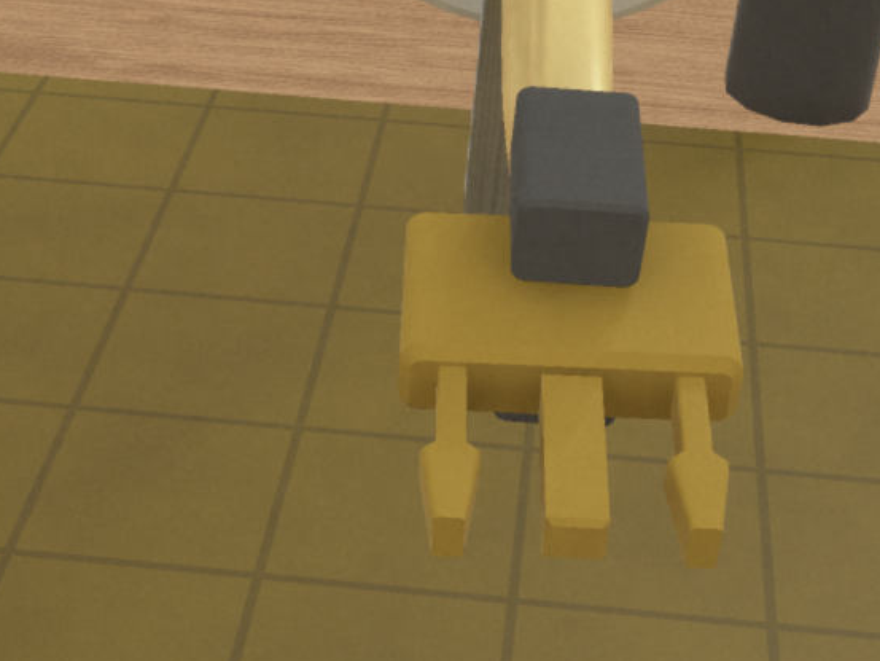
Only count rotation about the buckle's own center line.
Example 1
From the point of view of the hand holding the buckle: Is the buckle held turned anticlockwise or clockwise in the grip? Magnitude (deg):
2° clockwise
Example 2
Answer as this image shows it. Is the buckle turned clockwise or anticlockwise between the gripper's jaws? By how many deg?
2° anticlockwise
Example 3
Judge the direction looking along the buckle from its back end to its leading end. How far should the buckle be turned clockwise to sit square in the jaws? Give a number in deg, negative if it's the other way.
-2
